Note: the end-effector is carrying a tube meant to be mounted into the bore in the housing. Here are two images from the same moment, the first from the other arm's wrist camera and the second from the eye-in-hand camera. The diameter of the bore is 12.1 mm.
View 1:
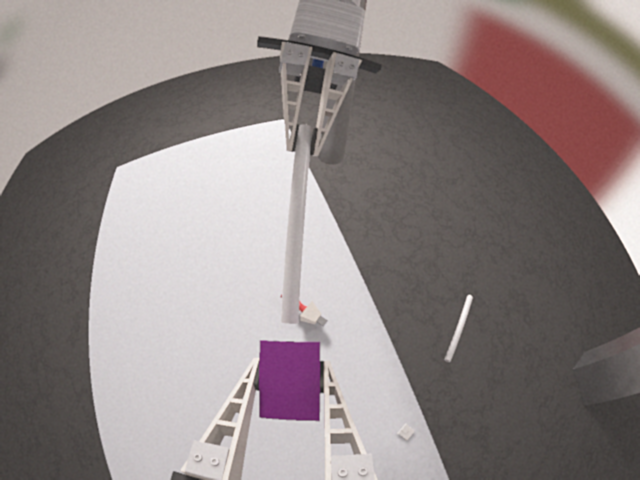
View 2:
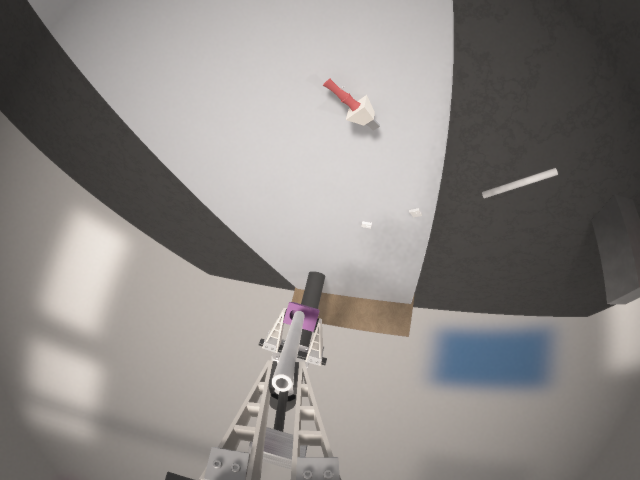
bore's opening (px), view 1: [280, 340]
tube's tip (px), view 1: [289, 322]
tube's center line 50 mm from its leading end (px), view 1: [294, 242]
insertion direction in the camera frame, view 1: [0.00, 0.94, -0.35]
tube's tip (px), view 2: [299, 315]
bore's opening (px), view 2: [294, 315]
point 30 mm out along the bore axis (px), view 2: [292, 317]
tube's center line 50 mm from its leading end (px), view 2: [295, 331]
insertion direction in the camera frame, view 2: [-0.02, 0.20, 0.98]
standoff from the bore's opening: 12 mm
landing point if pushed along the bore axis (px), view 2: [299, 315]
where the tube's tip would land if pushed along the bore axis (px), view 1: [289, 341]
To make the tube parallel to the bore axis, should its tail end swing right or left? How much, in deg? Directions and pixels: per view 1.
left, 1°
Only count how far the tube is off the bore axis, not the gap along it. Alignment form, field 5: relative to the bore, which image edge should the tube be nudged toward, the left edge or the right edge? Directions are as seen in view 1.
Left edge
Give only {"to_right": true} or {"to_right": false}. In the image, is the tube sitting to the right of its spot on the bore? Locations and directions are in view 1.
{"to_right": true}
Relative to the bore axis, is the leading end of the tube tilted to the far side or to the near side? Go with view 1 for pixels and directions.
far side
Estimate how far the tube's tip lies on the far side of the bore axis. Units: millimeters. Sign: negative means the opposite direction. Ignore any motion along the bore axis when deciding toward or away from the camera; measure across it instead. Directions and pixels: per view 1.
1
